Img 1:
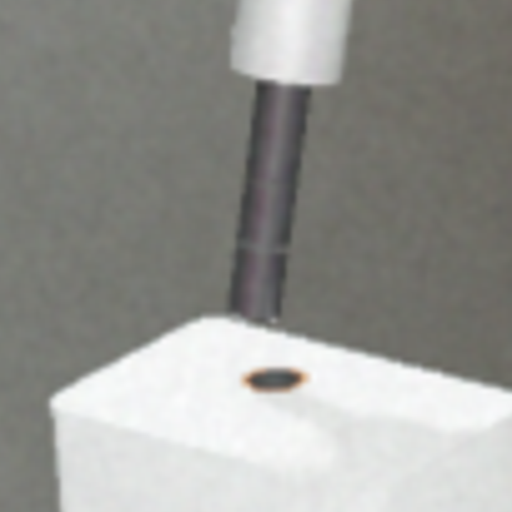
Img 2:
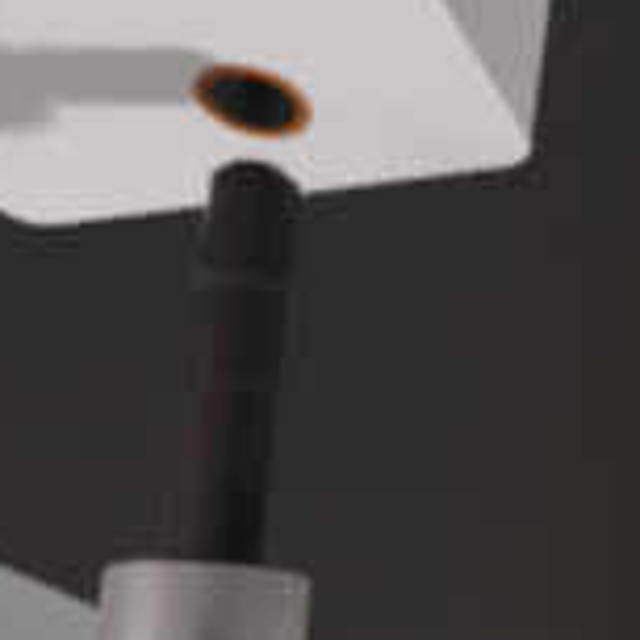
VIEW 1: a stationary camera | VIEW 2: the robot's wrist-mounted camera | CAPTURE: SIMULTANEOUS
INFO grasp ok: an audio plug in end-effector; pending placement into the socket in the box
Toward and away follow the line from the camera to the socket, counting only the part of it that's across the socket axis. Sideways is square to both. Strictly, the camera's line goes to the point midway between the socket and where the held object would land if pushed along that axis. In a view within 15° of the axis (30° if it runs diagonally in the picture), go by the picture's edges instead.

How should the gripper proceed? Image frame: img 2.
Swing the audio plug's back end 6° left and 12° closer to the camera, pivoting on its tip. Shift the audio plug 1 mm left and 2 mm farther from the camera. Then slide it straight in.

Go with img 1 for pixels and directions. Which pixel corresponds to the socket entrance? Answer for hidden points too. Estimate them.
[274, 379]

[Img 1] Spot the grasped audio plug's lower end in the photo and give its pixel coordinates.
[252, 320]

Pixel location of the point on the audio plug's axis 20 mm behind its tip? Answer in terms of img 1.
[274, 155]

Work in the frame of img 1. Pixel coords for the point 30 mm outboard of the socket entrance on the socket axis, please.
[263, 142]

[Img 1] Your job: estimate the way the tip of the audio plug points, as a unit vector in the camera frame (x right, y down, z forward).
[-0.12, 0.93, 0.35]

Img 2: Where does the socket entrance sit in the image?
[253, 102]

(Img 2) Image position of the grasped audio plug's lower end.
[257, 170]

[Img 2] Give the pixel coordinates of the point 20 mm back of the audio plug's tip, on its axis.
[226, 434]

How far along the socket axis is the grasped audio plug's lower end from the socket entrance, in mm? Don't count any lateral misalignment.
7 mm

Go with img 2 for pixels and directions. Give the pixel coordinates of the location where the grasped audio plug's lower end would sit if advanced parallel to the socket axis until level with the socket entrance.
[276, 92]

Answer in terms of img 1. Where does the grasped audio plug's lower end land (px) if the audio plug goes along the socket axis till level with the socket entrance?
[255, 377]
